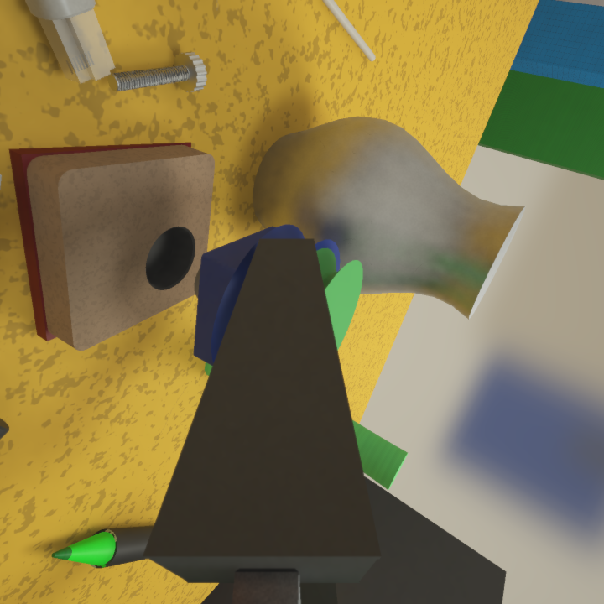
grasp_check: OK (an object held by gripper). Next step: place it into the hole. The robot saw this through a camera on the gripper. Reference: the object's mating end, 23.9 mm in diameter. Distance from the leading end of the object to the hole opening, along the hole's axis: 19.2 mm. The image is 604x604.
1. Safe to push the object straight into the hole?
Yes. It's lined up and straight, so push it straight in.
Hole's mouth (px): (172, 258)
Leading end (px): (211, 276)
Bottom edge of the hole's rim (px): (157, 287)
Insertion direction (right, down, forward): [-0.86, -0.39, 0.33]
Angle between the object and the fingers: 59°
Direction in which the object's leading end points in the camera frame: [-0.86, -0.39, 0.33]
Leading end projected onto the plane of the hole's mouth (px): (172, 258)
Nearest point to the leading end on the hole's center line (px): (210, 277)
